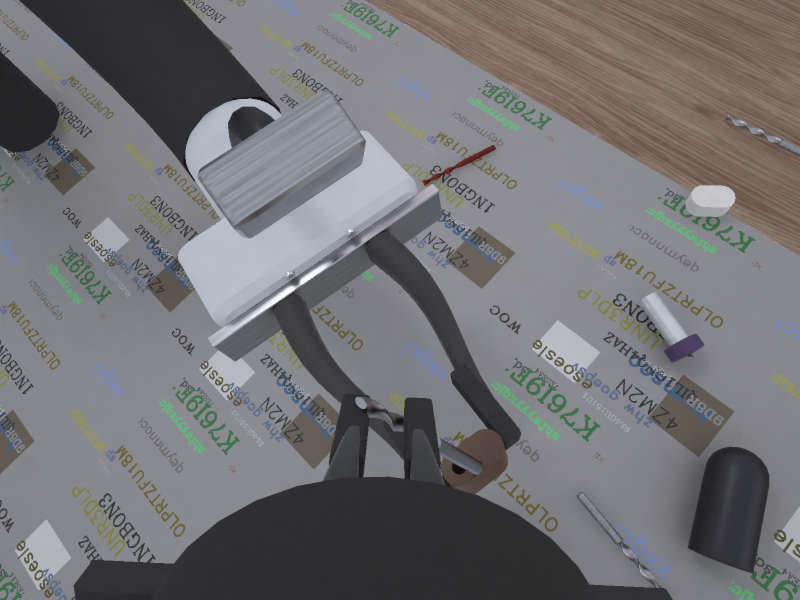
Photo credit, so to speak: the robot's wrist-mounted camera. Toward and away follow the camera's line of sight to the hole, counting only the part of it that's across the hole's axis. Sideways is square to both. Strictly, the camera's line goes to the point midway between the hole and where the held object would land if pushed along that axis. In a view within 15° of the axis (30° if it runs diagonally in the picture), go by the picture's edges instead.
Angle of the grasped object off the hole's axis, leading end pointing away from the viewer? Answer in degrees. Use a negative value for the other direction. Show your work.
Leading end at (477, 467)
50 mm back along its center line: (404, 427)
If it were straight, that would be at (455, 423)
The difference has a component of 24.6 px away from the viewer
At about 3.21 px/mm, that's 24.6 / 3.21 = 7.7 mm
Its tail end leans asin(7.7 / 50) = 9° that way, so its leading end points toward the viewer
Answer: -9
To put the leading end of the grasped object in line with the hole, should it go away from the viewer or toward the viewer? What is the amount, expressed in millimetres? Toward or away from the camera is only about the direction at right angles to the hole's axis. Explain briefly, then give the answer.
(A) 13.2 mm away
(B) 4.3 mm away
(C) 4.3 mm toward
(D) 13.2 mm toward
Leading end at (477, 467), hole at (459, 466)
Gap along the axis ≈ 2.8 mm
Pushed straight in, it lands at (478, 469)
Its miss has a component of 11.7 px toward the viewer
Scale that way ≈ 2.7 px/mm
Offset = 11.7 / 2.7 = 4.3 mm
Answer: B
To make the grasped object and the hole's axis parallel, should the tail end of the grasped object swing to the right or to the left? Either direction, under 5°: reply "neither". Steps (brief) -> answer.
Leading end at (477, 467)
50 mm back along its center line: (404, 427)
If it were straight, that would be at (455, 423)
The difference has a component of 47.4 px to the left
At about 3.36 px/mm, that's 47.4 / 3.36 = 14.1 mm
Its tail end leans asin(14.1 / 50) = 16° that way, so its leading end points to the right
Answer: right
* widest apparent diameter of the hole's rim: 15 px
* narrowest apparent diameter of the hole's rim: 15 px
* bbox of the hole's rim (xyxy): [451, 459, 466, 474]
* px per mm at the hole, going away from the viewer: 2.7
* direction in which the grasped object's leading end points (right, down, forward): [0.55, 0.47, 0.70]
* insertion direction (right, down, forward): [0.25, 0.52, 0.82]
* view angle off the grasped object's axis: 29°
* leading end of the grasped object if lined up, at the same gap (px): (458, 464)
